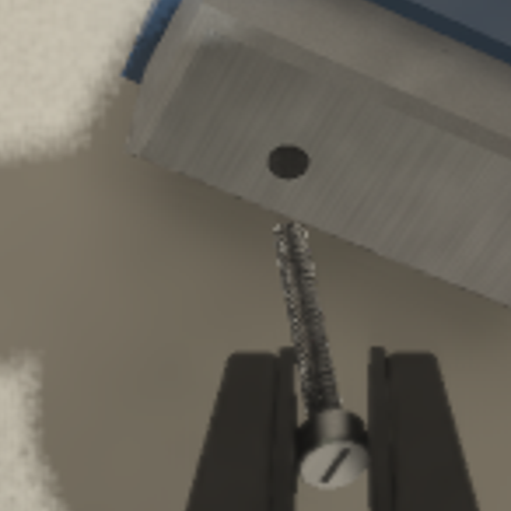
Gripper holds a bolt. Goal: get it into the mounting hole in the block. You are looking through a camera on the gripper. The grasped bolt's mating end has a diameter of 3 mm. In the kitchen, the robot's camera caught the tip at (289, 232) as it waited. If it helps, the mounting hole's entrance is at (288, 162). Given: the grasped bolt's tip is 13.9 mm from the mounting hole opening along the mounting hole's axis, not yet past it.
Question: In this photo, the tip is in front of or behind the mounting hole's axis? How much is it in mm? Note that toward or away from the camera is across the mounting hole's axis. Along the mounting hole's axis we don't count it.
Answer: 2.8 mm in front
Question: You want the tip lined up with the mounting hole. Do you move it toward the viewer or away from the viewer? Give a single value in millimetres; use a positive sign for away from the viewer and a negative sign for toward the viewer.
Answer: 2.8
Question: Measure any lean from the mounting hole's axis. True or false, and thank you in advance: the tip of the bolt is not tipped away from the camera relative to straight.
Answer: True
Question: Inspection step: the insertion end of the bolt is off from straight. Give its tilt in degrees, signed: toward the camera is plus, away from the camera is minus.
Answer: 4°
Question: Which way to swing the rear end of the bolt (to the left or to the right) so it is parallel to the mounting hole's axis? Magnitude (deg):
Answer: 10° left
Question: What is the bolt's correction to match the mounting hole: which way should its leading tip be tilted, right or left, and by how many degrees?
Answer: Right, 10 degrees
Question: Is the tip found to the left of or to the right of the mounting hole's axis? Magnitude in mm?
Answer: 0.4 mm right
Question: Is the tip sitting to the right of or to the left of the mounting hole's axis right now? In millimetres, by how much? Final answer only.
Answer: 0.4 mm right
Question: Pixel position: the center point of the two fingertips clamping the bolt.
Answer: (332, 402)
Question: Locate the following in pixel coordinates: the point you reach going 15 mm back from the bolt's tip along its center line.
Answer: (315, 368)
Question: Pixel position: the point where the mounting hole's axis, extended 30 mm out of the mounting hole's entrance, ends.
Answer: (274, 397)
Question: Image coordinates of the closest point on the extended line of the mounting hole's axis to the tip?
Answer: (282, 256)
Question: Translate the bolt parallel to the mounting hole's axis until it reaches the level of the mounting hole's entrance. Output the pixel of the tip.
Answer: (293, 140)
